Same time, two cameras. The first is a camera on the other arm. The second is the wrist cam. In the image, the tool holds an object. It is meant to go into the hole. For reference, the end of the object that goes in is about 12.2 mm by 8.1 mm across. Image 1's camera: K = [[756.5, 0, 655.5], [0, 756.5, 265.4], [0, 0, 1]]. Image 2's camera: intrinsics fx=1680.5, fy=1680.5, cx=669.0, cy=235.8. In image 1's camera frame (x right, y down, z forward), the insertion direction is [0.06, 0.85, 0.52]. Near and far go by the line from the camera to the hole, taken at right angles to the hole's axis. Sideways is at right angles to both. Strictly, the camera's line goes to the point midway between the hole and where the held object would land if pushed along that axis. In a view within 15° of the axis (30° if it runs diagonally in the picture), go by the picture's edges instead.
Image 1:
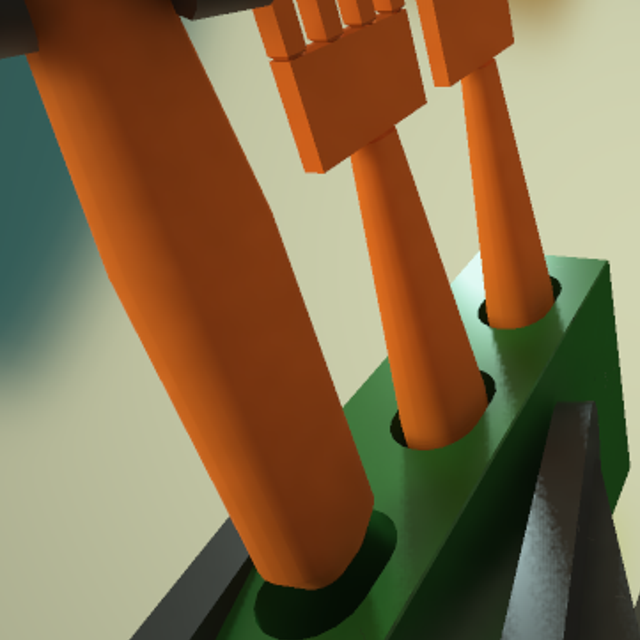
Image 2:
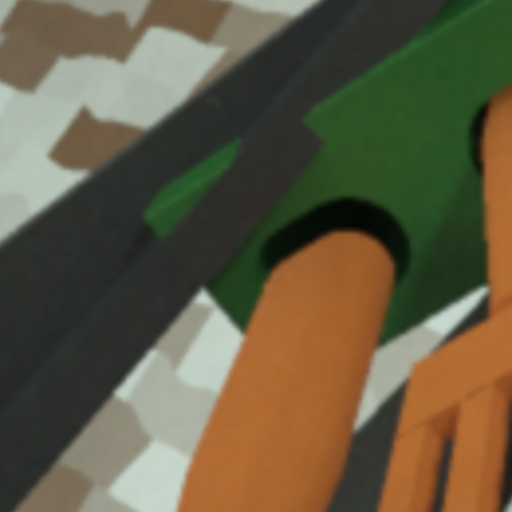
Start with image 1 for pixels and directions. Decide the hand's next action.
It's lined up and straight, so slide it straight in.
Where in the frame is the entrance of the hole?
[328, 568]
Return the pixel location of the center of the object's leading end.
[329, 556]
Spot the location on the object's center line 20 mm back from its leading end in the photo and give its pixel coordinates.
[263, 400]
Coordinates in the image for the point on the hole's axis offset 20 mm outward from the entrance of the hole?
[261, 415]
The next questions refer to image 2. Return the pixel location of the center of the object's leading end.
[337, 265]
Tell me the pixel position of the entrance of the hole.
[333, 262]
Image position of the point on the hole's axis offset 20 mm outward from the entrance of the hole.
[295, 367]
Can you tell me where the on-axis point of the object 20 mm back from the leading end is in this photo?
[300, 370]
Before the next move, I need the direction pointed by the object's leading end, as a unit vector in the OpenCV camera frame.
[-0.03, -0.41, 0.91]
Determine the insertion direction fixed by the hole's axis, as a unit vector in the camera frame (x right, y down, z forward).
[-0.03, -0.41, 0.91]
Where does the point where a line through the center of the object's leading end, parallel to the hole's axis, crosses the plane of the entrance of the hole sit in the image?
[338, 260]
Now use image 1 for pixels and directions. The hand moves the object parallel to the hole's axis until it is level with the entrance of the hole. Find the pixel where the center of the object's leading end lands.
[333, 564]
